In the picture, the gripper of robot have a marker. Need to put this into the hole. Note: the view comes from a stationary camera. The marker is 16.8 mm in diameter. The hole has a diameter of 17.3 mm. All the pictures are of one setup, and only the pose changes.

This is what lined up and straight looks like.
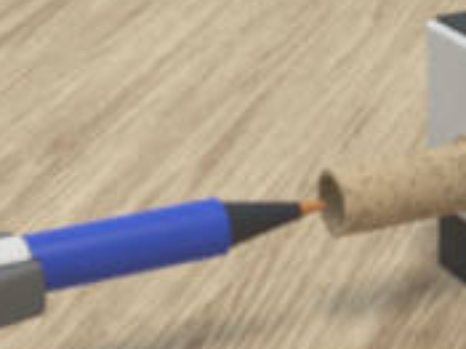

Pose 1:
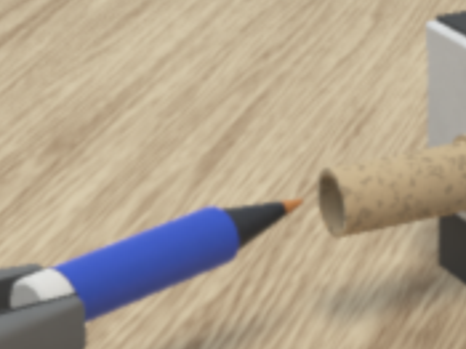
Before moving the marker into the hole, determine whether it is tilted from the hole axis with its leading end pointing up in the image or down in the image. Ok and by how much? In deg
8° up

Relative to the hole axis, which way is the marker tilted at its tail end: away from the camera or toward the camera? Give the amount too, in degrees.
19° toward

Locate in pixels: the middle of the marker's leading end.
x=300, y=201

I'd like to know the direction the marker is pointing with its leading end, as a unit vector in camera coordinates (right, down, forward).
[0.66, -0.23, 0.71]

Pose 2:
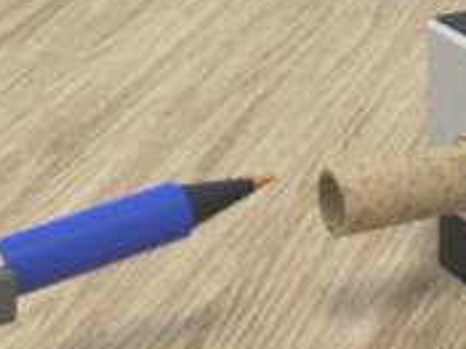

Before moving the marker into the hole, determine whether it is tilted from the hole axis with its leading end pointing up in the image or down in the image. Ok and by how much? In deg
7° up

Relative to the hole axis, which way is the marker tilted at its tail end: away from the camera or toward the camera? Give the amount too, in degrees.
7° toward

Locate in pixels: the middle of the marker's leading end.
x=274, y=176

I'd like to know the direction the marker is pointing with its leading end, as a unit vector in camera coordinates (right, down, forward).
[0.80, -0.25, 0.55]

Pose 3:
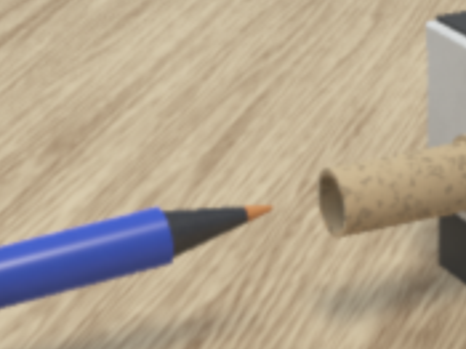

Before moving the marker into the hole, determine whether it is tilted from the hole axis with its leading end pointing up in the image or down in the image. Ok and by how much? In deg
3° up

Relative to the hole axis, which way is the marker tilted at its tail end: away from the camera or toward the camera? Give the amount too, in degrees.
5° away

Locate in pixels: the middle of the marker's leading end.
x=272, y=207

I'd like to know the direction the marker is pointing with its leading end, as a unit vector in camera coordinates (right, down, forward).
[0.91, -0.21, 0.37]

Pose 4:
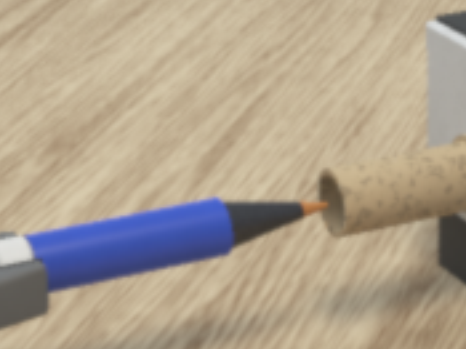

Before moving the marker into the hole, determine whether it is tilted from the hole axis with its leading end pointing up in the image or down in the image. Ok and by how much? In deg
0°

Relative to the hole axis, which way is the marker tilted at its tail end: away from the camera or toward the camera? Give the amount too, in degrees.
0°

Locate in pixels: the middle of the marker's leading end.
x=326, y=204

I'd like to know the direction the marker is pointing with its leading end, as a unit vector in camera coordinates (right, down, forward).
[0.89, -0.15, 0.44]

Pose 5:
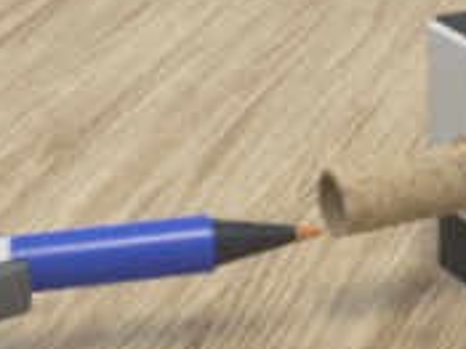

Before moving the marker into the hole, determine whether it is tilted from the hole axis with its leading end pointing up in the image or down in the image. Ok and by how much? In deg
5° down

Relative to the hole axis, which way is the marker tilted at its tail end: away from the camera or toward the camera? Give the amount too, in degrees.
15° away

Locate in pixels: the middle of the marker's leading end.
x=324, y=230

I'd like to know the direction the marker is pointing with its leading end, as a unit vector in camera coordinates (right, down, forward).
[0.98, -0.09, 0.19]
